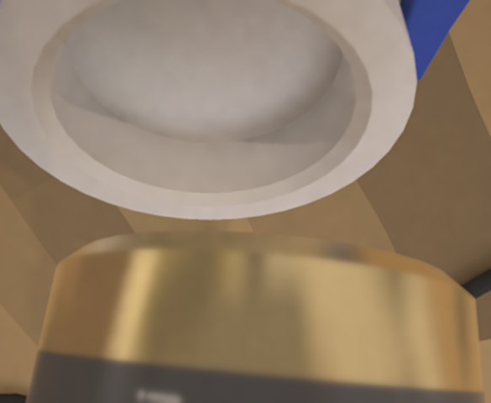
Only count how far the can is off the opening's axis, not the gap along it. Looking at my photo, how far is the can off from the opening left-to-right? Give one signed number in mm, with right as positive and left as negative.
+7.2 mm
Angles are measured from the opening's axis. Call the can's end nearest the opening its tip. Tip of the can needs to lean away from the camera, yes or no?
Yes
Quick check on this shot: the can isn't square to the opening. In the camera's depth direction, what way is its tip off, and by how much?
Toward the camera, 9.9°
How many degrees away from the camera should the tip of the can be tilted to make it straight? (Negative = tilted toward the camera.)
9.9°
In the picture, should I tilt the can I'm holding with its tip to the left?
Yes
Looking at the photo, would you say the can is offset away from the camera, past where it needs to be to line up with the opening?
No
